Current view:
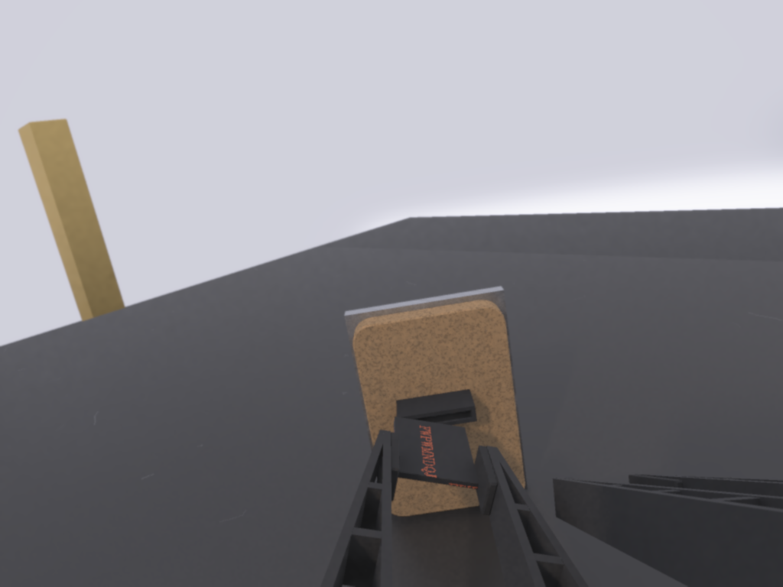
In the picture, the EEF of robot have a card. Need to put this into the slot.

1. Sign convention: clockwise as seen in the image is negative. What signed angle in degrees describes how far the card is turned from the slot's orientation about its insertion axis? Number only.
-19
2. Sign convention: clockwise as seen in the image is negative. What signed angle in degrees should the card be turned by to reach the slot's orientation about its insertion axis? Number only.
19
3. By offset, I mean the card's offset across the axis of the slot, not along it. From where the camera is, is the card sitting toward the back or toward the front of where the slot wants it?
front
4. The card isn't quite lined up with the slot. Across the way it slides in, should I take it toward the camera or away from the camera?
away
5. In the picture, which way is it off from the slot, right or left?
left
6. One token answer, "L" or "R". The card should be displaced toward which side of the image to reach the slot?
R
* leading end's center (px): x=429, y=424
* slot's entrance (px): x=436, y=419
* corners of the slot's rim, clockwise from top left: x=402, y=421, x=470, y=411, x=471, y=417, x=403, y=427
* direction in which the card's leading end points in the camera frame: [0.00, -0.27, 0.96]
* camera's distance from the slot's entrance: 20.3 cm
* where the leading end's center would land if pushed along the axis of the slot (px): x=427, y=412
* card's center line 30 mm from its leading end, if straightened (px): x=436, y=476
